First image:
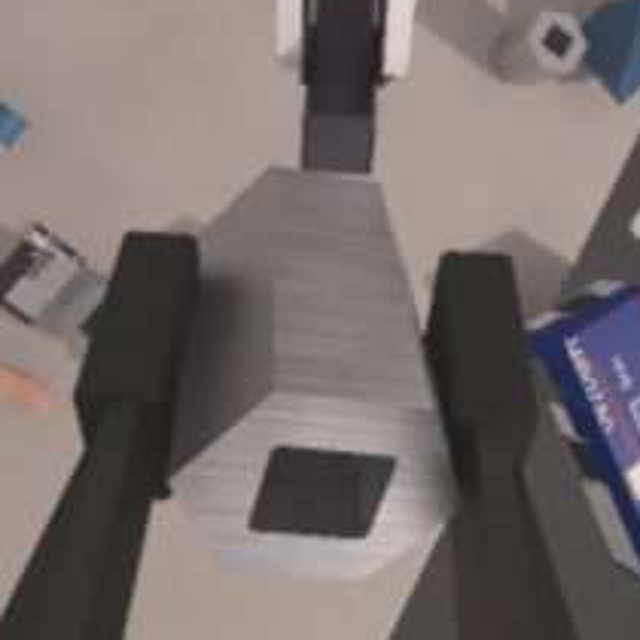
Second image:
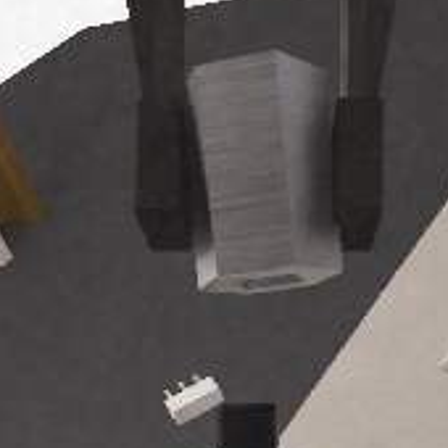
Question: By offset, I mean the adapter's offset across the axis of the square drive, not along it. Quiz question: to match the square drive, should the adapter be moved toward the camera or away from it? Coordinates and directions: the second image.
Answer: Away from it
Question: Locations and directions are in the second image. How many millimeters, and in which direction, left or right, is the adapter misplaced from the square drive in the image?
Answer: 4.2 mm, right
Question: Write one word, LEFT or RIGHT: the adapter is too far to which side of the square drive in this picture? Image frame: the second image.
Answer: RIGHT
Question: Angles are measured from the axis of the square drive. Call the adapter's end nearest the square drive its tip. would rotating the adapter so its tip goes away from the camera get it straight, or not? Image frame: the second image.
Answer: no
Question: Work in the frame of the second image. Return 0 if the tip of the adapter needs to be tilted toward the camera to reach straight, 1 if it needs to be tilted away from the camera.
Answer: 0
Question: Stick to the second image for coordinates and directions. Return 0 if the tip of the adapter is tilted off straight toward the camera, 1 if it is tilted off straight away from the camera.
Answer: 1
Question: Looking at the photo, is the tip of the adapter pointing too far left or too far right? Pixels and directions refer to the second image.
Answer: It's pointing too far right.
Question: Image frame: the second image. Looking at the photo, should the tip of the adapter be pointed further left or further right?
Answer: It should be pointed further left.
